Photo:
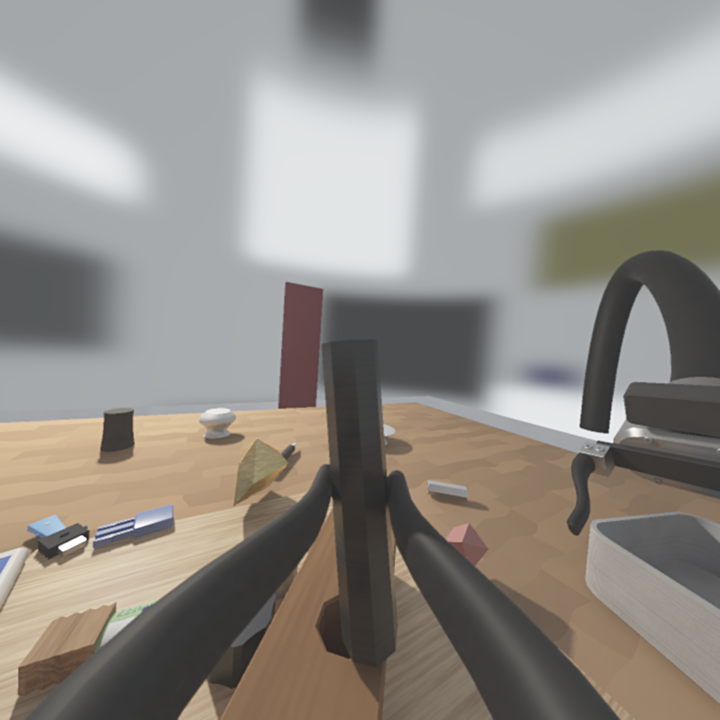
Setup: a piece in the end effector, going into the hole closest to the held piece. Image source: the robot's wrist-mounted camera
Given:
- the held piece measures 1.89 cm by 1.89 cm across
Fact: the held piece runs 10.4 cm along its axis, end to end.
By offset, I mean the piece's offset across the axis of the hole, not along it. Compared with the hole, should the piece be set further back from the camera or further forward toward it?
Further back
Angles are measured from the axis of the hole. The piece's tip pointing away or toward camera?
toward
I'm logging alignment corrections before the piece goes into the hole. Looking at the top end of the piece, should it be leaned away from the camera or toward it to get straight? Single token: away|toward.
toward
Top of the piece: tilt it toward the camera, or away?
Toward
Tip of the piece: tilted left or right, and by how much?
Right by 8°
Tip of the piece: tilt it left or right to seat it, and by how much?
Left by 8°
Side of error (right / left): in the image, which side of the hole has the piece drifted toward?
Right
